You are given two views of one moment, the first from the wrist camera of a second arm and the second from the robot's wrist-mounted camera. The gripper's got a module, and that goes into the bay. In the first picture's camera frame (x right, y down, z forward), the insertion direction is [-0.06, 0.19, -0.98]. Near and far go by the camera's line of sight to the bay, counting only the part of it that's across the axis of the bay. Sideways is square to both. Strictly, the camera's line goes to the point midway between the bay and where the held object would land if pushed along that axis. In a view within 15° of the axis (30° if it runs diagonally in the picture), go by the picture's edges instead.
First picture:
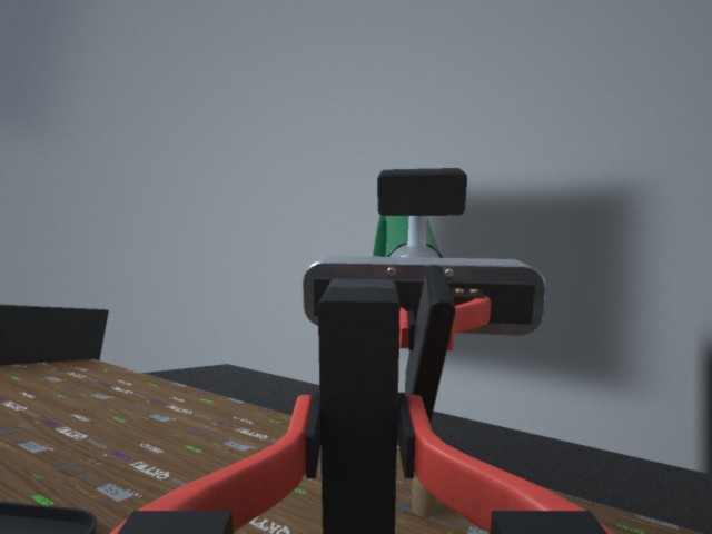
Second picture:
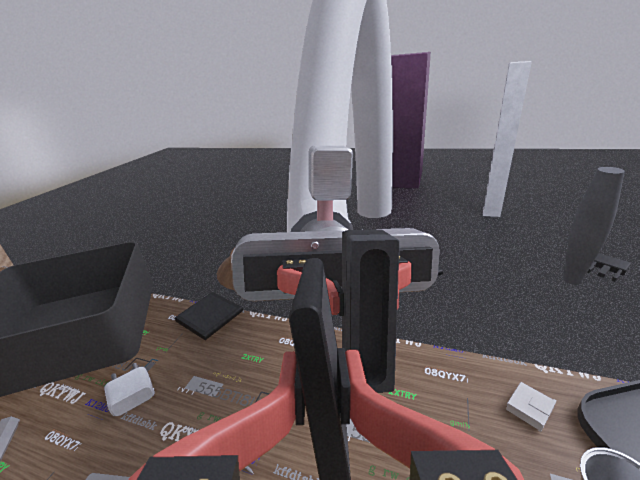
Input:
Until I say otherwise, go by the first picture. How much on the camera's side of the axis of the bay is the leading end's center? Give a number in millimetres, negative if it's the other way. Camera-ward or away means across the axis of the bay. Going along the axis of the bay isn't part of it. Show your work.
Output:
The first picture: leading end at (427, 382), bay at (362, 382)
The second picture: leading end at (324, 324), bay at (373, 320)
Let g be the gap along the axis, d the offset away from the first picture's camera, and s the offset to the right in the first picture
s ≈ 22.1 mm
In the first picture it looks 2.1 mm out along the axis: 0.47 g - 0.87 d + 0.16 s = 2.1
In the second picture it looks -8.2 mm out along the axis: 0.47 g + 0.73 d - 0.49 s = -8.2
Solving: g = 1.6 mm, d = 2.5 mm
Answer: -2.5
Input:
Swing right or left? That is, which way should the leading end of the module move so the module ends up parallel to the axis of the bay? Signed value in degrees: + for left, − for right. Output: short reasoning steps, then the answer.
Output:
Leading end at (427, 382)
50 mm back along its center line: (424, 328)
If it were straight, that would be at (413, 330)
The difference has a component of 10.7 px right
At about 2.12 px/mm, that's 10.7 / 2.12 = 5.0 mm
Its tail end leans asin(5.0 / 50) = 6° that way, so its leading end points left
Answer: -6
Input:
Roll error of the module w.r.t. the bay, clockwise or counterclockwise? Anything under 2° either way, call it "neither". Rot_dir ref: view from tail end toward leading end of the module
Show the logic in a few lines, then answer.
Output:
Across its leading end, its midline runs from (416, 380) to (437, 385)
Matched to the bay, that would run from (416, 381) to (438, 383)
So it's rolled about 9° counterclockwise
Answer: Counterclockwise
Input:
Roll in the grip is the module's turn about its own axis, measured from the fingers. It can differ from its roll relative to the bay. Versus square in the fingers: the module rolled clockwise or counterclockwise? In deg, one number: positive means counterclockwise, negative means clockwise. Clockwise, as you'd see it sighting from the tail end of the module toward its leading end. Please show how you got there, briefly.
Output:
Across its leading end, its midline runs from (416, 380) to (437, 385)
Square in the fingers, that would run from (416, 381) to (438, 383)
So it's rolled about 9° counterclockwise
Answer: 9
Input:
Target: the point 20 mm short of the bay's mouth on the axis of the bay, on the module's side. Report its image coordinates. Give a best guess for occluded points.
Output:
(364, 357)
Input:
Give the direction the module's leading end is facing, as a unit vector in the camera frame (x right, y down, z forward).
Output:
[-0.16, 0.22, -0.96]
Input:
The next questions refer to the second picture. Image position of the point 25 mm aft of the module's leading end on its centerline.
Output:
(323, 354)
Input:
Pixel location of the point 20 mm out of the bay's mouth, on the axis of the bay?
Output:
(386, 342)
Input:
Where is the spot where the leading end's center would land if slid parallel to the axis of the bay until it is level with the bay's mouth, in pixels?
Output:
(323, 323)
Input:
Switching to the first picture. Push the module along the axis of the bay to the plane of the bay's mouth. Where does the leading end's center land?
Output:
(428, 385)
